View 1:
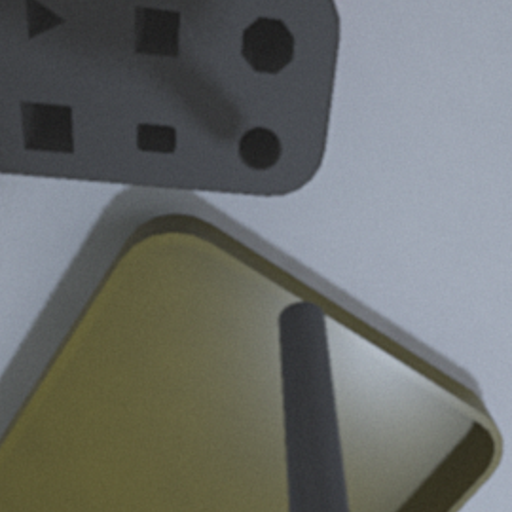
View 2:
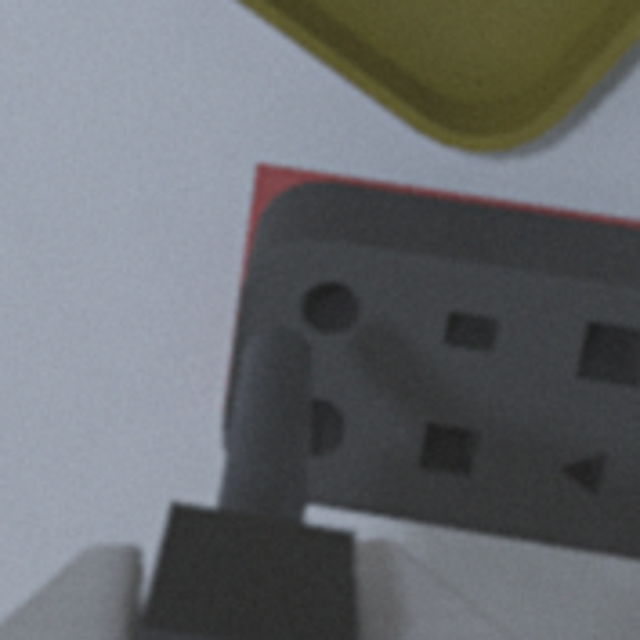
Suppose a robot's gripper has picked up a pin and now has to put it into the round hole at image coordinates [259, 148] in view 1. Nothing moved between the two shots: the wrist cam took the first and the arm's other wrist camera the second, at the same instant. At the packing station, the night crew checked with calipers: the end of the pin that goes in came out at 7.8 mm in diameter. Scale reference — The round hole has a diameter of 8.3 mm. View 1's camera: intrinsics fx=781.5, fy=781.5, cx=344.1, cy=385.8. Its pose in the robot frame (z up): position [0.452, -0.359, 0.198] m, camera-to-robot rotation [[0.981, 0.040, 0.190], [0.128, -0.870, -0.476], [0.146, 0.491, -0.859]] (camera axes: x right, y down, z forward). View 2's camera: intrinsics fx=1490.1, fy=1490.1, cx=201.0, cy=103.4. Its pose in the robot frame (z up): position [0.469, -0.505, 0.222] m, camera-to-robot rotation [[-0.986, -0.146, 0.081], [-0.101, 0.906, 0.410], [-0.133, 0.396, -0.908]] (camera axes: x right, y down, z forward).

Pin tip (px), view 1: [301, 320]
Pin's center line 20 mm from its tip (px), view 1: [309, 406]
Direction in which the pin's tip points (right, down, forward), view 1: [-0.10, -0.69, 0.72]
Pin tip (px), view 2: [279, 360]
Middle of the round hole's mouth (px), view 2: [331, 309]
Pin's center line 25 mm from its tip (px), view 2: [268, 446]
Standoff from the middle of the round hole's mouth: 43.0 mm
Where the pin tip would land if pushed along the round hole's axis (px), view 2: [301, 215]
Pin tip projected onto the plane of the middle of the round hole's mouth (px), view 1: [283, 215]
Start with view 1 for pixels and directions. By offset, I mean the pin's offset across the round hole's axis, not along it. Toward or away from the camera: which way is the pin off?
Away from the camera
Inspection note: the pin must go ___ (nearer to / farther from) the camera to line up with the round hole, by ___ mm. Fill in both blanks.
Nearer to, 14.6 mm
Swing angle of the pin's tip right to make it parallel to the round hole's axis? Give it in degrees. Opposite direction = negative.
-3
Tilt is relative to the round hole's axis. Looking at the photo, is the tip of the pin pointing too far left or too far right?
It's pointing too far right.
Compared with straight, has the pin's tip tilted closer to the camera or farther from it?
Closer to the camera.
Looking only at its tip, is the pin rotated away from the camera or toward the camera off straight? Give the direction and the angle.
Toward the camera, 8°
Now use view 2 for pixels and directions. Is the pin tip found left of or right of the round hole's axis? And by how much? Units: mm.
5.7 mm left
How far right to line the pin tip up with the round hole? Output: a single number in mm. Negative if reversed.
5.7
